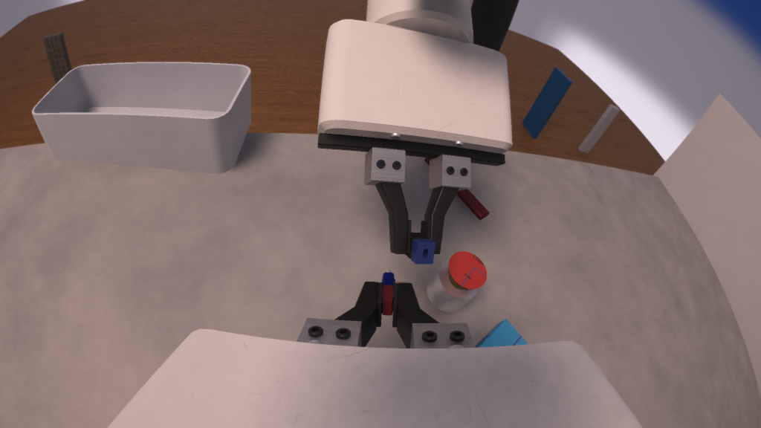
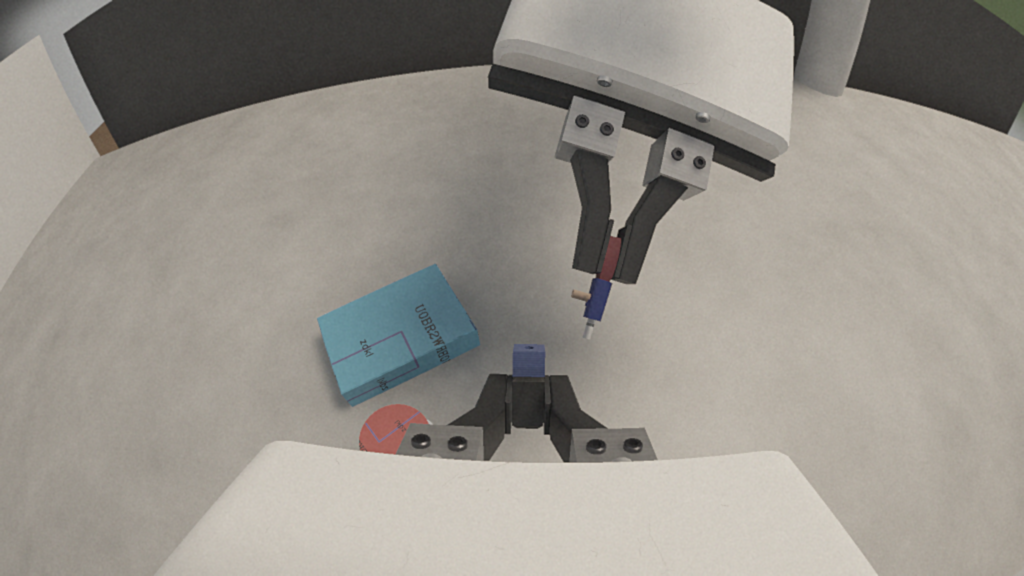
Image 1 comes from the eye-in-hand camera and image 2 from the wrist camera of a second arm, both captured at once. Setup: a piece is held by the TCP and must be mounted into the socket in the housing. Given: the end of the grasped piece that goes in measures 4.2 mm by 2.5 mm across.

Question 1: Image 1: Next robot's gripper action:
Tilt the piece's back end 15° to the right and 4° toward the top of the picture, pivoting on its tip. Roll it 4° clockwise, as seen from its back end. Shift the piece 19 mm to the right and 8 mm toward the top of the picture. Then guide it straight in.
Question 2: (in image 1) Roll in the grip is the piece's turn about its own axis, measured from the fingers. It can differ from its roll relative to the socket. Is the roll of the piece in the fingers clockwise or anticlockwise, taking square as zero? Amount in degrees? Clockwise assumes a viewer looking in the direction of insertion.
Can't tell exactly from this view: somewhere between 20° clockwise and 8° anticlockwise. A closer look or another angle would help.
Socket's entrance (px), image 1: [425, 253]
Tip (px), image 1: [388, 273]
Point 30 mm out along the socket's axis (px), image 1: [451, 273]
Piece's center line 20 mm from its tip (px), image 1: [387, 292]
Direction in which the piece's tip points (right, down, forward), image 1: [0.04, -0.24, 0.97]
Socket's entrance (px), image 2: [529, 347]
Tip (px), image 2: [586, 338]
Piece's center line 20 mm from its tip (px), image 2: [603, 277]
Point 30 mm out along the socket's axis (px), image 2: [530, 244]
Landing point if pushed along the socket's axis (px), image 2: [586, 342]
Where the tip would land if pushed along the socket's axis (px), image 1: [387, 272]
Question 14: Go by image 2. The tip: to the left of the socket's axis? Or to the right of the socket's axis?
Right
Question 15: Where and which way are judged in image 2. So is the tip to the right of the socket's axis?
Yes
